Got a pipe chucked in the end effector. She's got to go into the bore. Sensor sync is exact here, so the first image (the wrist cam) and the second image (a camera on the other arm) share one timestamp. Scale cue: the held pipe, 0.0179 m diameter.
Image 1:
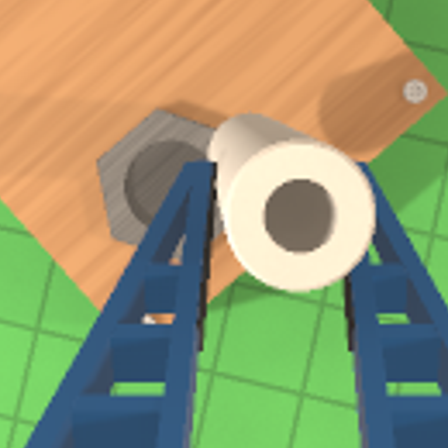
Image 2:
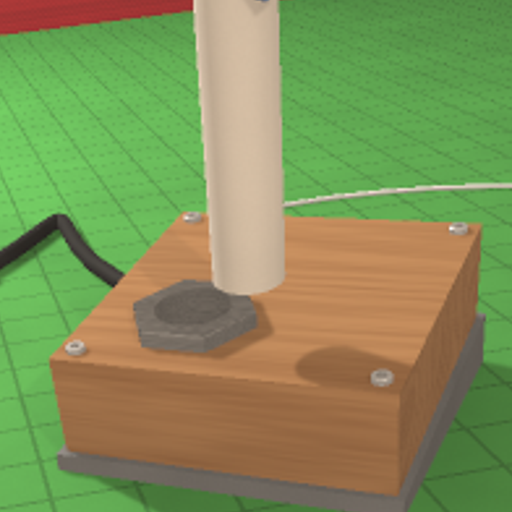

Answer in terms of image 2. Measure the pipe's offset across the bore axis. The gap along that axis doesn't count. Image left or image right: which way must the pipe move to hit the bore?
Image left
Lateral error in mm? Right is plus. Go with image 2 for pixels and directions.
14.9 mm
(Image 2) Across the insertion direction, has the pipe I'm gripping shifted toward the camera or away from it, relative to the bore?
It has shifted toward the camera.
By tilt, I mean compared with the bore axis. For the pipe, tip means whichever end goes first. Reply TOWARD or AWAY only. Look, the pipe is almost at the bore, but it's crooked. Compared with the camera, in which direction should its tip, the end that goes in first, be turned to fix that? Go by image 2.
TOWARD
